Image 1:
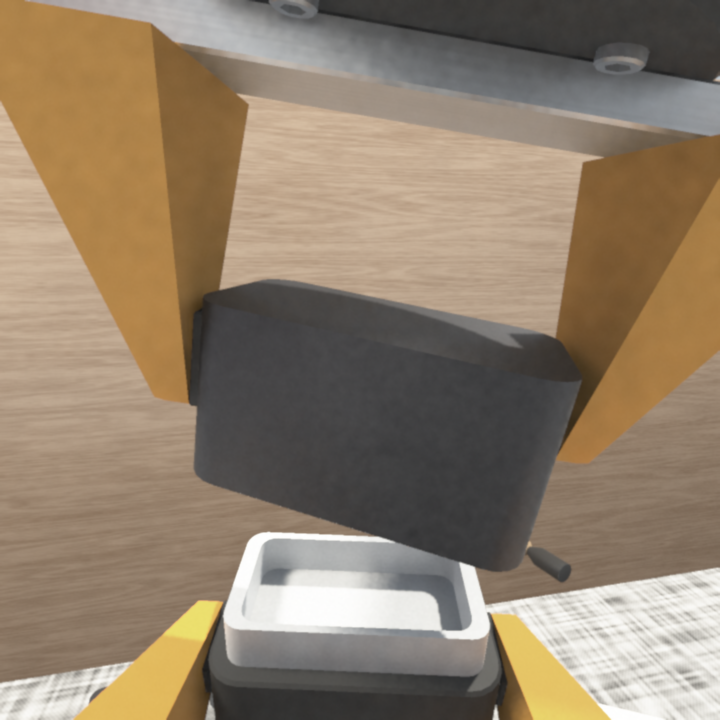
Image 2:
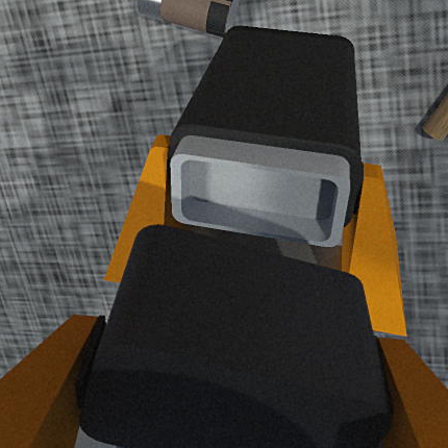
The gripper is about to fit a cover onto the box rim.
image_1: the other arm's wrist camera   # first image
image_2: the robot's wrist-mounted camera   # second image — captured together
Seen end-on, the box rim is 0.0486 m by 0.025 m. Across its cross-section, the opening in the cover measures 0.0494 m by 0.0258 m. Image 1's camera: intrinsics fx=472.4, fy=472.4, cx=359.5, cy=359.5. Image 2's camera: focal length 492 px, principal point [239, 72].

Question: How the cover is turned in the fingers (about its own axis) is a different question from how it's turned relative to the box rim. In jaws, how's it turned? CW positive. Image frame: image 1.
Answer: +14°

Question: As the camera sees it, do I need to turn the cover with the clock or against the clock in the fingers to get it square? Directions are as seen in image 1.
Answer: against

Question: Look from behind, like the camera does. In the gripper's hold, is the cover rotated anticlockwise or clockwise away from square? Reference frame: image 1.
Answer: It's rotated clockwise by 14 degrees.

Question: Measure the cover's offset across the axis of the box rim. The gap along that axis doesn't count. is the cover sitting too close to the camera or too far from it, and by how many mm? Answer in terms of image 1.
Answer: too close to the camera, 4.0 mm

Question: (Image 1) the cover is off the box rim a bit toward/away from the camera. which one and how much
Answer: toward, 4.0 mm

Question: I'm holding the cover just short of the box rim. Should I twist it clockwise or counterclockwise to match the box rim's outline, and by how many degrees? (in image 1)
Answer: Counterclockwise, 14 degrees.

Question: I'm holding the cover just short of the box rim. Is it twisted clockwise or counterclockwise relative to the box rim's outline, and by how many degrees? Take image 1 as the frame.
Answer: Clockwise, 14 degrees.

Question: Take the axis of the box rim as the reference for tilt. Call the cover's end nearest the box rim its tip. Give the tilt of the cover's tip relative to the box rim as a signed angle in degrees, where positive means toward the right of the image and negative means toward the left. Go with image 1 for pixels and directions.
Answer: -7°

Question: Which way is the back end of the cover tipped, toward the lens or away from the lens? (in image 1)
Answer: Away from the lens

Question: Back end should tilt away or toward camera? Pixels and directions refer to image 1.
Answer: toward
